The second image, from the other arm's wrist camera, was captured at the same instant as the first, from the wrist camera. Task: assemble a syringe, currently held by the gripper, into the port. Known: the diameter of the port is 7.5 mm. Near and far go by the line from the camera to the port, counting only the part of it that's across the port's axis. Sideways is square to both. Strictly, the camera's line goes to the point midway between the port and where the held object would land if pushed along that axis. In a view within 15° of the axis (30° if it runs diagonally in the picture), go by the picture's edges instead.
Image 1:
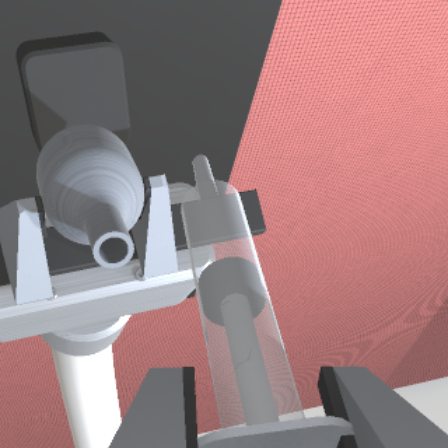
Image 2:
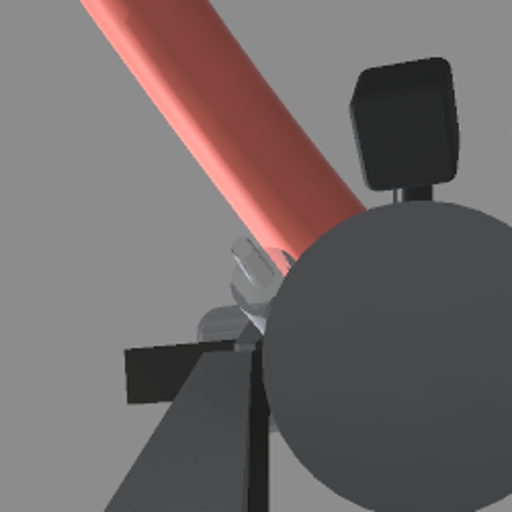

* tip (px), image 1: (200,161)
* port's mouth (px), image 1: (113,250)
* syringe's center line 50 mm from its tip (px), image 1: (238,321)
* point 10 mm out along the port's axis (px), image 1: (121,272)
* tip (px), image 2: (242,247)
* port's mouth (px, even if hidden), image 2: (384,394)
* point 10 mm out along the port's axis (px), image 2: (379,399)
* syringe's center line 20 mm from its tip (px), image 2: (269,287)
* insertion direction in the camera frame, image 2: [-0.03, -0.06, -1.00]
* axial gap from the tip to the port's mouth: 7.8 mm
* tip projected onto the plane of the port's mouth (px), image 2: (237,234)
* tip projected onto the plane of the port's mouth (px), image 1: (190,147)
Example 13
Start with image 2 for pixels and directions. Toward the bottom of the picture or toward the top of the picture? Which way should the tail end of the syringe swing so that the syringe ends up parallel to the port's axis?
up
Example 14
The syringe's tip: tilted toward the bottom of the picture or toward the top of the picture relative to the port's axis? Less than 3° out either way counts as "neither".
up
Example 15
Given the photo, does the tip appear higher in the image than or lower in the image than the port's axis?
higher
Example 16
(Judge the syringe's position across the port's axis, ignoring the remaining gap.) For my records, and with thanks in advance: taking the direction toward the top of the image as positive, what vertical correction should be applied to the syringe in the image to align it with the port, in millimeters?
-23.0 mm
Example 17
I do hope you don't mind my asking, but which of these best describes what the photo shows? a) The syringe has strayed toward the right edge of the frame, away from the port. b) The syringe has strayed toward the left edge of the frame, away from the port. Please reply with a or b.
b
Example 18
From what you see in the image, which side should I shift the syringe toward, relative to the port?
The right
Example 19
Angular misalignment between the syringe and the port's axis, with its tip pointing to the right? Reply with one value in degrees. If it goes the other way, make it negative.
-9
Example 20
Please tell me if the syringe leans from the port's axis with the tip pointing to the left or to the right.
left
